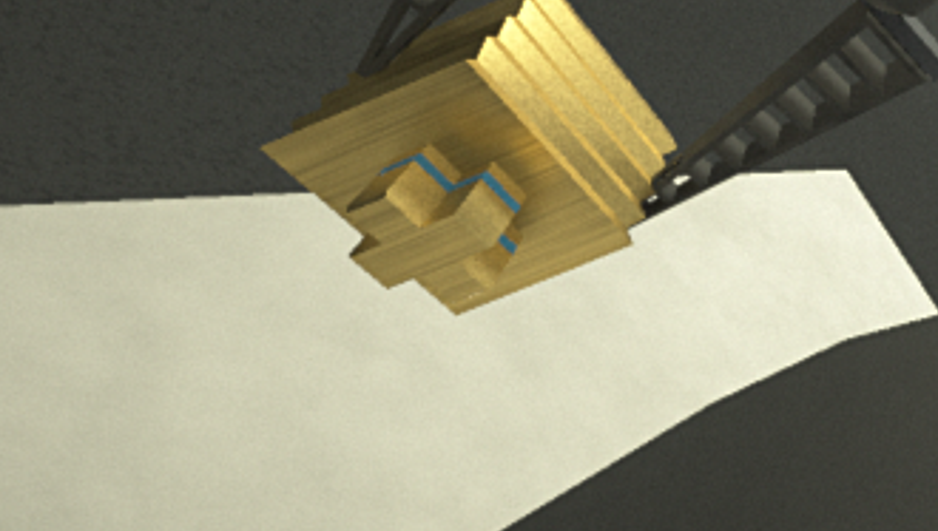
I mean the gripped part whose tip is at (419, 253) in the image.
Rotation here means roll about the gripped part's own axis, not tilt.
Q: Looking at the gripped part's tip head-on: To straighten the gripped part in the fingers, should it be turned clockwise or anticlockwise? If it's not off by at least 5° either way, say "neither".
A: anticlockwise
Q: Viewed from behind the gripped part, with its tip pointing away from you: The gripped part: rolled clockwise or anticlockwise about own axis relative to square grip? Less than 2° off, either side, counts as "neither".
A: anticlockwise
